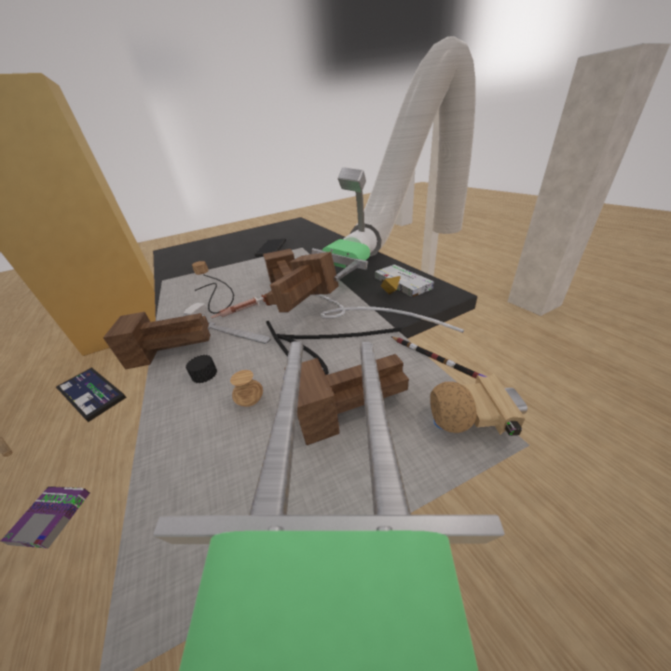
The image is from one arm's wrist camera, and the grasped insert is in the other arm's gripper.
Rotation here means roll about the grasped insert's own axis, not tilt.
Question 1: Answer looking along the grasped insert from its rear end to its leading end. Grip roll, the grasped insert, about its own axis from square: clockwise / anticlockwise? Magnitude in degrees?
Clockwise, 18.5°
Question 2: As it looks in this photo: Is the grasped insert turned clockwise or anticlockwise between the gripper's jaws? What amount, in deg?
Anticlockwise, 18.5°
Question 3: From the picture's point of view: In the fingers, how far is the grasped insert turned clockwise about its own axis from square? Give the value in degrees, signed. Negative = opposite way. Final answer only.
-18.5
